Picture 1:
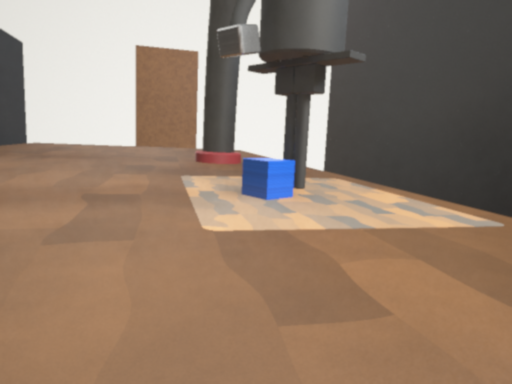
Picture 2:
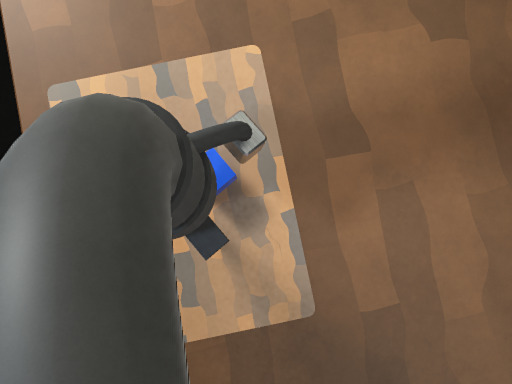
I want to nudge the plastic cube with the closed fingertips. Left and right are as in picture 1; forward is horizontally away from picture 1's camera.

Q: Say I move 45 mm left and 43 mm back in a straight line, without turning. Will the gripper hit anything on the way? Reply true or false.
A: true
